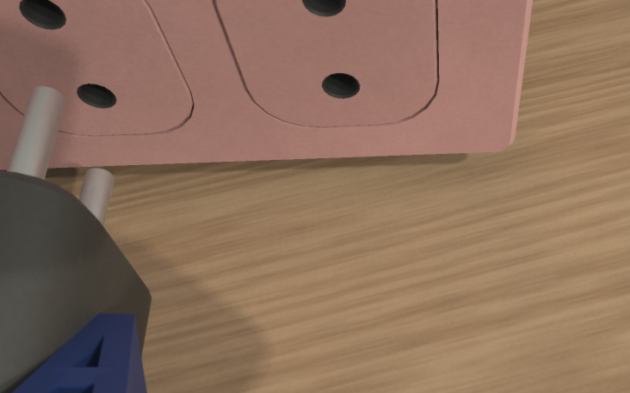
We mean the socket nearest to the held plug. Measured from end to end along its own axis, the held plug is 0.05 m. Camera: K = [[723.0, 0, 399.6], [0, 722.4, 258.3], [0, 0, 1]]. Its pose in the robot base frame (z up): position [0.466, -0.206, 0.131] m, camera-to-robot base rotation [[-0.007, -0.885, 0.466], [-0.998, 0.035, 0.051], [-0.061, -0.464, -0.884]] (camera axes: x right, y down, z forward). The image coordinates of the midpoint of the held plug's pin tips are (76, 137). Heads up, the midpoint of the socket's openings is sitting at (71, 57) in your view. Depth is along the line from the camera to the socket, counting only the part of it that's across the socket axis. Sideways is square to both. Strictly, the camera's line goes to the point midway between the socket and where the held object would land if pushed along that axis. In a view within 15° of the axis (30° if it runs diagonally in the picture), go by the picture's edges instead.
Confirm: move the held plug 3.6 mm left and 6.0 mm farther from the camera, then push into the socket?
No. Twist the held plug 4° counterclockwise, as seen from its tail end. Then make that move, and slide it straight in.

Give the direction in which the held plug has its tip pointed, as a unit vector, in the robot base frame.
[1.00, -0.01, 0.00]

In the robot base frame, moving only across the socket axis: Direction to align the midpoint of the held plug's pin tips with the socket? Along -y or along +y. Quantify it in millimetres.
+y, 6.3 mm

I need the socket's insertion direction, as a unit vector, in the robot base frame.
[1.00, -0.01, 0.00]

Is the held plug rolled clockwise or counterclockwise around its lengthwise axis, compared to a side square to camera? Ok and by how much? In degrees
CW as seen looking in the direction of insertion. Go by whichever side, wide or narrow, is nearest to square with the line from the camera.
counterclockwise, 29°
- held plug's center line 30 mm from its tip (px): (28, 325)
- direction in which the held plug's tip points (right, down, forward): [0.00, -0.89, 0.47]
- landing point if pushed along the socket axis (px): (101, 42)
